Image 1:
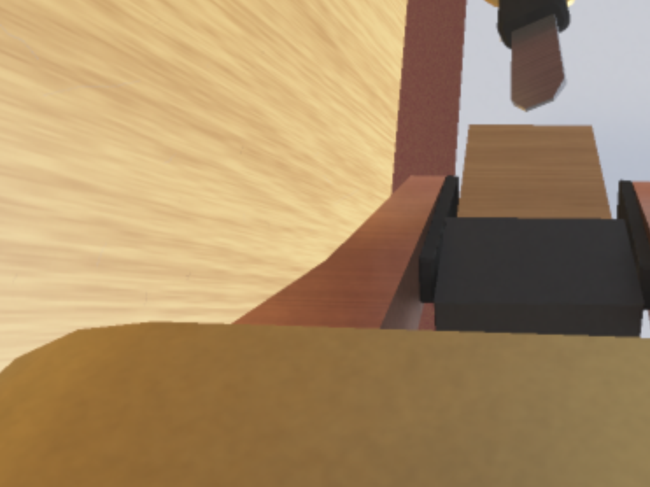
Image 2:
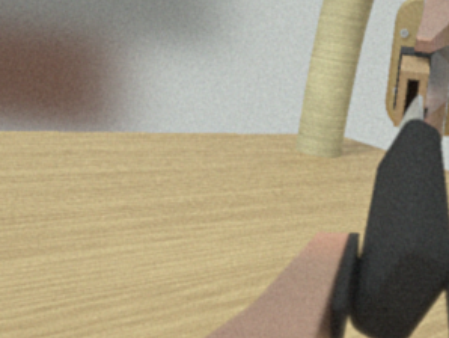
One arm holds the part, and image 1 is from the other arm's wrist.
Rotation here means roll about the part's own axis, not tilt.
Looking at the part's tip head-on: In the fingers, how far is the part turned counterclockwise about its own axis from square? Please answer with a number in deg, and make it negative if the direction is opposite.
29
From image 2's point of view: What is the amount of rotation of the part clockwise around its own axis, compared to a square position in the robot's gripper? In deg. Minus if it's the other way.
29
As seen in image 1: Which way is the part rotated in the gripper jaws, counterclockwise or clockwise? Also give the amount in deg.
29° counterclockwise
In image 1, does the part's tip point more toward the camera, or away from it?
toward
